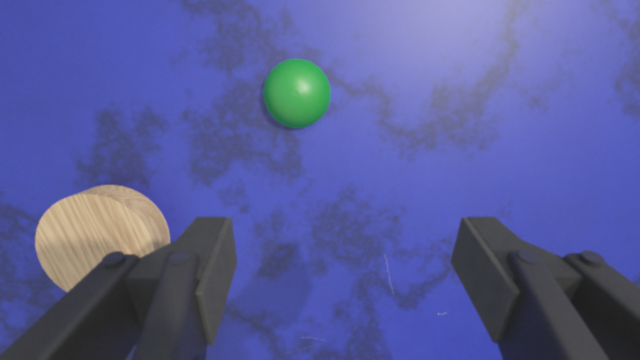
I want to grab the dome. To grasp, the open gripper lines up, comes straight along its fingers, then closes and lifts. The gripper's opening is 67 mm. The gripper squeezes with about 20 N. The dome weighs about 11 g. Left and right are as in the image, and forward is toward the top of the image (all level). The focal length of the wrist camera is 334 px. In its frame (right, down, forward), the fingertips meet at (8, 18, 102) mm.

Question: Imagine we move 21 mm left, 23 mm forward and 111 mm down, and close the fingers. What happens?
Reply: It slips out as the fingers close.

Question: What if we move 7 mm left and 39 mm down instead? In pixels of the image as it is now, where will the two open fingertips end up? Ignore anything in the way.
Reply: (240, 202) and (400, 202)

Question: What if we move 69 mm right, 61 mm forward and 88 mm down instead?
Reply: (400, 63) and (526, 64)

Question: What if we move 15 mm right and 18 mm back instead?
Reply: (287, 291) and (498, 290)

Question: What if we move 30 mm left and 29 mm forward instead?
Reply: (123, 145) and (361, 146)

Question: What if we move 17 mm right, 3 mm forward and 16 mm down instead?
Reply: (293, 213) and (484, 213)

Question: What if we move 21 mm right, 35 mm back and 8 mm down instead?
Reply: (305, 324) and (494, 323)

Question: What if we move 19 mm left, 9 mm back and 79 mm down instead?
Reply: (234, 197) and (358, 197)
